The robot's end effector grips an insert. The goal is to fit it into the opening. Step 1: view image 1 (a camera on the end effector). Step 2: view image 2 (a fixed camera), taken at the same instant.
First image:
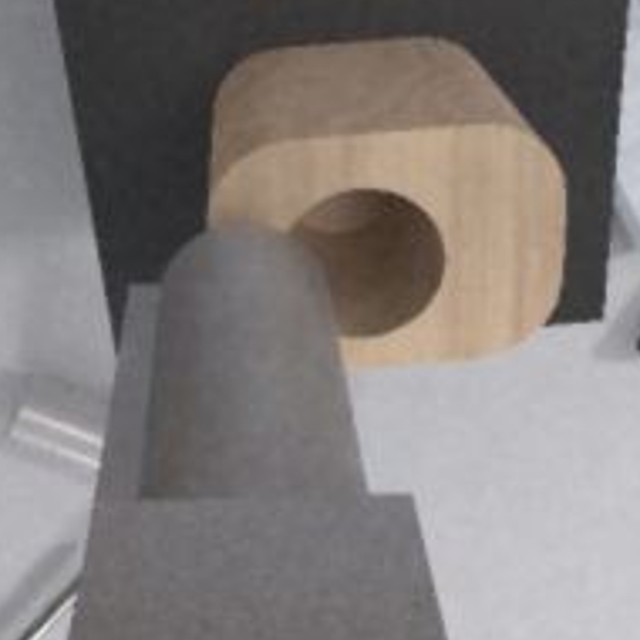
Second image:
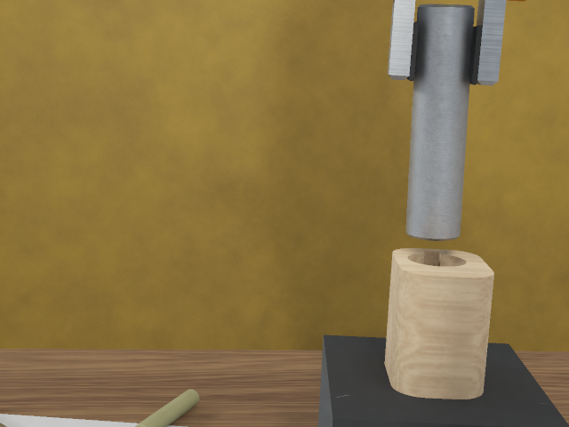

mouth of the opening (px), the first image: [362, 266]
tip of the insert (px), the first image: [244, 296]
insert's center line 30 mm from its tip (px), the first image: [250, 436]
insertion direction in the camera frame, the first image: [-0.06, -0.45, 0.89]
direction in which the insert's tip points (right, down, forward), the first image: [-0.07, -0.47, 0.88]
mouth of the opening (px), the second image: [436, 259]
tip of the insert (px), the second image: [432, 235]
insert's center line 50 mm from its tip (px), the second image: [439, 114]
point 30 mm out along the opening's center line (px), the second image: [442, 185]
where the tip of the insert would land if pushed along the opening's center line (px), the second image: [431, 251]
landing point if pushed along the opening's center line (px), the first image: [244, 274]
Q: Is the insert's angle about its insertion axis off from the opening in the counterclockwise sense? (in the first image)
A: No.
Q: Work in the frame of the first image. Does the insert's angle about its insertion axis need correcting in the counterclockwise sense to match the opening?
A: Yes.
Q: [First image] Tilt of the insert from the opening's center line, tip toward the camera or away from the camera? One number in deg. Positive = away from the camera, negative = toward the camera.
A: -1
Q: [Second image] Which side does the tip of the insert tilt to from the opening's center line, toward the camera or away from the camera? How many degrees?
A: away, 1 deg
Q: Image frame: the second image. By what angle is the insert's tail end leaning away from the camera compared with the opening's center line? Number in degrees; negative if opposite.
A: -1
